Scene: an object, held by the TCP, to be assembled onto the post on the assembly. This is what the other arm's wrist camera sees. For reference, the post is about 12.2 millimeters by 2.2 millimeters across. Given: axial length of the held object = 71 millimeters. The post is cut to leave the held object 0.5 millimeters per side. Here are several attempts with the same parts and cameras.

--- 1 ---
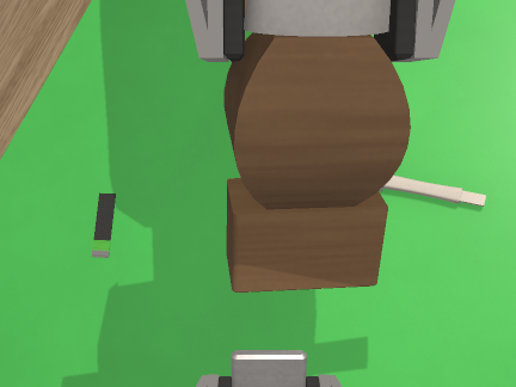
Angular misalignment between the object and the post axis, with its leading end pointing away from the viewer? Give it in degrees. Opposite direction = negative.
1

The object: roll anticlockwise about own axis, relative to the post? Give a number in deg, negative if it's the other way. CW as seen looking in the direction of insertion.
7

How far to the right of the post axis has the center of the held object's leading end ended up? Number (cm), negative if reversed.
0.43

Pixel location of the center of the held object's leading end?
(299, 269)

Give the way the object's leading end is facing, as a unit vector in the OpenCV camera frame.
[-0.03, 0.87, 0.50]

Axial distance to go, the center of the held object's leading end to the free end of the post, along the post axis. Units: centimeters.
1.68 cm

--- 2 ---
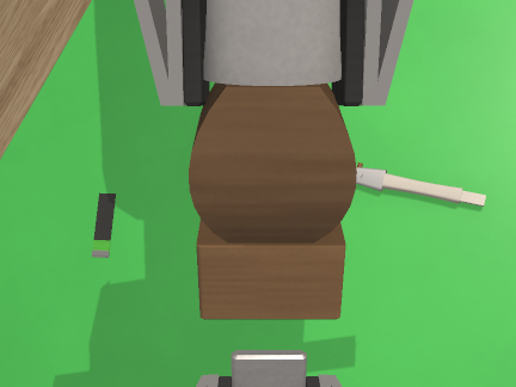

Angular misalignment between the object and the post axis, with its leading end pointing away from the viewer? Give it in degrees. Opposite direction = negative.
0

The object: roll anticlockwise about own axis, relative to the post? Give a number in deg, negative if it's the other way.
0

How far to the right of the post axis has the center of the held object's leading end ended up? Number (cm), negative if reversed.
0.00

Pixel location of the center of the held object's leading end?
(269, 299)

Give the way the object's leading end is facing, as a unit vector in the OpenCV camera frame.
[0.00, 0.88, 0.48]

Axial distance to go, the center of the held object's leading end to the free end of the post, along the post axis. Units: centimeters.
1.02 cm
